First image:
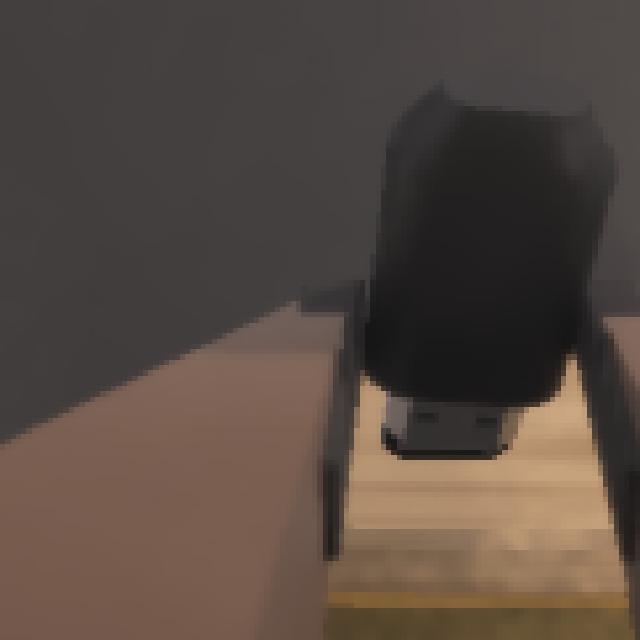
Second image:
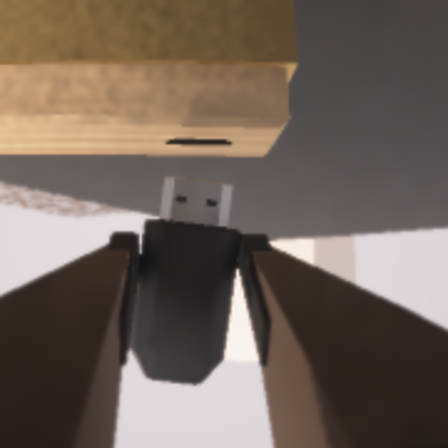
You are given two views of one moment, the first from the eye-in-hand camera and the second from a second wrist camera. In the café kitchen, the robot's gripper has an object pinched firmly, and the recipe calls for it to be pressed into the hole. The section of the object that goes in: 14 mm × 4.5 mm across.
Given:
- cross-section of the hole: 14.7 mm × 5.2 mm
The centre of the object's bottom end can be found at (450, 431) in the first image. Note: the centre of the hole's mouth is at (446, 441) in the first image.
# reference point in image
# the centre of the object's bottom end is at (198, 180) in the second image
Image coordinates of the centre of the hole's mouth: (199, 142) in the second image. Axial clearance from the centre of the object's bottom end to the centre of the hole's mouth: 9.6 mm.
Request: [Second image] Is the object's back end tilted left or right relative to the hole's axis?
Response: Left
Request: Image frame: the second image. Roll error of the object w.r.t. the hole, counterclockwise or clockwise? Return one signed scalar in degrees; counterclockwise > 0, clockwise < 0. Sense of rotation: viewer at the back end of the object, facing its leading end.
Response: 0.0
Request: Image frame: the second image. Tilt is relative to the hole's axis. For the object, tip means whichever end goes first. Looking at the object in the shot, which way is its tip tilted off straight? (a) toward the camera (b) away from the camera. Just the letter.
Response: a
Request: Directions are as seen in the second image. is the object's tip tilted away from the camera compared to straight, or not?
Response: no
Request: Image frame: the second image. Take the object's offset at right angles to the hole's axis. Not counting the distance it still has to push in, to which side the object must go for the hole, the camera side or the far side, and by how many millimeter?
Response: To the far side, 5 mm.
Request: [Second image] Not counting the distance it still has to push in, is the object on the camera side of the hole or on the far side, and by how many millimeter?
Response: On the camera side, 5 mm.
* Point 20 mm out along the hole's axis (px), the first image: (449, 333)
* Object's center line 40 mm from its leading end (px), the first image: (511, 110)
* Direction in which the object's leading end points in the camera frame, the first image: [-0.12, 0.79, 0.60]
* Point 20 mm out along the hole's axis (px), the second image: (198, 234)
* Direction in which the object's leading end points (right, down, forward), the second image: [0.12, -0.99, 0.01]
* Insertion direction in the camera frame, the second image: [0.01, -0.98, 0.18]
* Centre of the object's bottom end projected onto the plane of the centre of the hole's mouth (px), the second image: (198, 135)
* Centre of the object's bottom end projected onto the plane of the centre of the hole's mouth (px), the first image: (448, 478)
